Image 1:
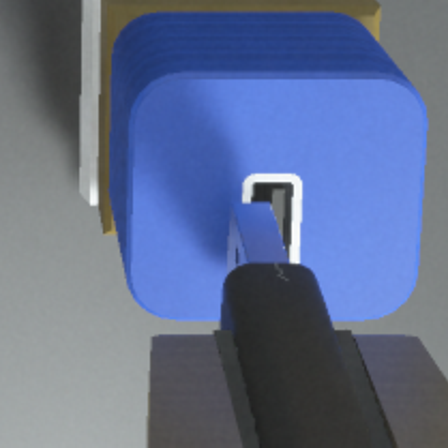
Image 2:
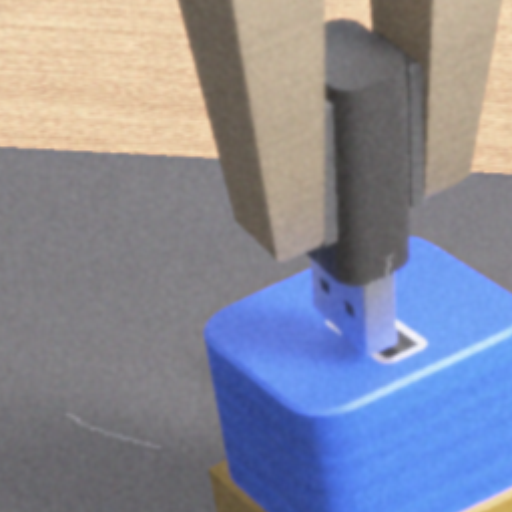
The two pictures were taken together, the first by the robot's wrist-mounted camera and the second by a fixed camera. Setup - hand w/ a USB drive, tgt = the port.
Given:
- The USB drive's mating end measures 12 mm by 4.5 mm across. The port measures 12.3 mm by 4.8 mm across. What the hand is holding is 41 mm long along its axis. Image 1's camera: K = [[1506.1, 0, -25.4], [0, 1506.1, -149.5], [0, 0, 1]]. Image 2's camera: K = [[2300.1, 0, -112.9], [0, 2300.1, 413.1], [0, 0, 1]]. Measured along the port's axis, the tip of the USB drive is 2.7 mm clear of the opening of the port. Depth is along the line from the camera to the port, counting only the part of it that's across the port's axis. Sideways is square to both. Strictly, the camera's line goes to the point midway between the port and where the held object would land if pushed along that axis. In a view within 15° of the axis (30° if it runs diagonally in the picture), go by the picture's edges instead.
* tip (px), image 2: [354, 325]
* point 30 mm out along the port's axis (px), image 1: [330, 372]
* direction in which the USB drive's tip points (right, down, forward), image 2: [0.16, 0.73, 0.67]
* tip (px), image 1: [247, 246]
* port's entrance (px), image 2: [375, 332]
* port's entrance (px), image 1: [270, 232]

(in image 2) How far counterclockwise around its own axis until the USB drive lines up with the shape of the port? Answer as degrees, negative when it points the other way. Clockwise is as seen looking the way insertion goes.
0
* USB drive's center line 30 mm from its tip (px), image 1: [301, 437]
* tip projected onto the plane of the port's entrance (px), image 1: [243, 235]

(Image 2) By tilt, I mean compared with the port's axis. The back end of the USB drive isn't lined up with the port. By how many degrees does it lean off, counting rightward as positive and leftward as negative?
+5°

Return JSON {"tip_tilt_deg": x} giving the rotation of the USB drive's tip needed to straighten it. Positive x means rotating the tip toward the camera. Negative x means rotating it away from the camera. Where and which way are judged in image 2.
{"tip_tilt_deg": 8}

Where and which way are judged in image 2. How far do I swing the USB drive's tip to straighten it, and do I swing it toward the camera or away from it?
8°, toward the camera
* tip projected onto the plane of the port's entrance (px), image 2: [356, 343]
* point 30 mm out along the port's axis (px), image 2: [346, 121]
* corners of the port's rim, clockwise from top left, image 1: [251, 181], [293, 182], [289, 281], [247, 281]

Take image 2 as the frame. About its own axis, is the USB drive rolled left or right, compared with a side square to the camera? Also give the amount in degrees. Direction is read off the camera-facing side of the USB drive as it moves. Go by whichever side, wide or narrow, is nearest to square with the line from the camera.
right, 33°
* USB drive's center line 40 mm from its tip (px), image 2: [344, 57]
